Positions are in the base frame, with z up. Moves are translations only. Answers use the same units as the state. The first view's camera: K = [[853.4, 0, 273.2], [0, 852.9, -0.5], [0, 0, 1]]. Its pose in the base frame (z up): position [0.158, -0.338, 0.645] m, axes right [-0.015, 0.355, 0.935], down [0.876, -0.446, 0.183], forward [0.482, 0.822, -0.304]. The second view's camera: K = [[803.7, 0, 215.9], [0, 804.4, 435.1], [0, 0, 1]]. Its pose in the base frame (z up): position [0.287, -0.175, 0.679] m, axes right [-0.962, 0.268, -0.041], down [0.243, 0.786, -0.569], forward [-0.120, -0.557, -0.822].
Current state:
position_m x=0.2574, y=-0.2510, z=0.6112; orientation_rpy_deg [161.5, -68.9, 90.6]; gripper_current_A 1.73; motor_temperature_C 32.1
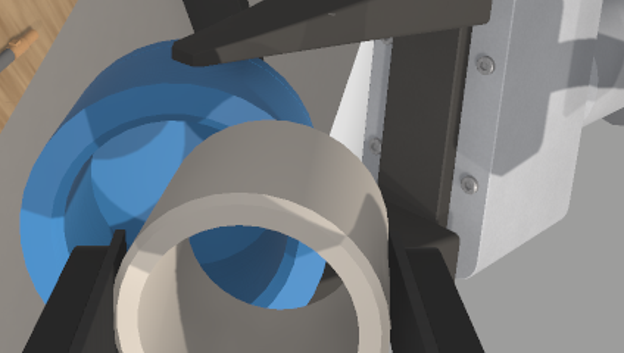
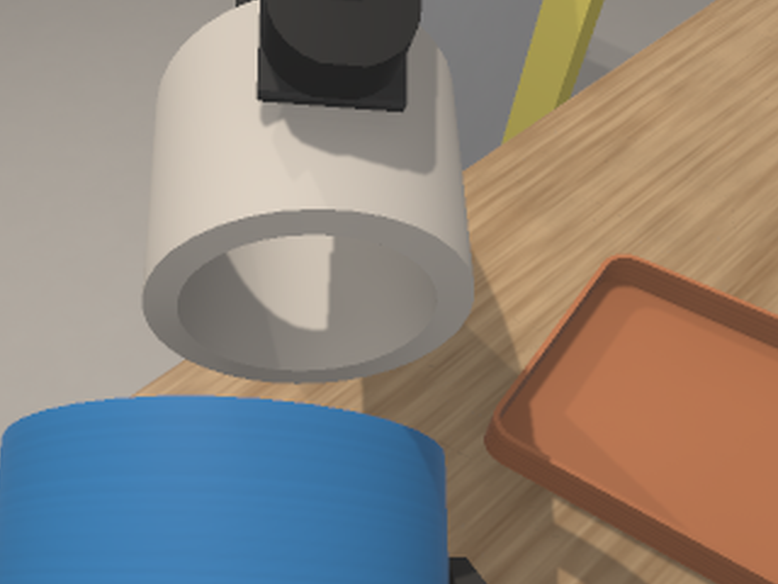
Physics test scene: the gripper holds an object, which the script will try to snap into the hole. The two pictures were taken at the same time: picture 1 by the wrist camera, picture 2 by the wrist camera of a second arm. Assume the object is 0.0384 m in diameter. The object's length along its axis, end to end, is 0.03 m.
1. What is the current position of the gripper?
x=0.2574, y=-0.2510, z=0.6112
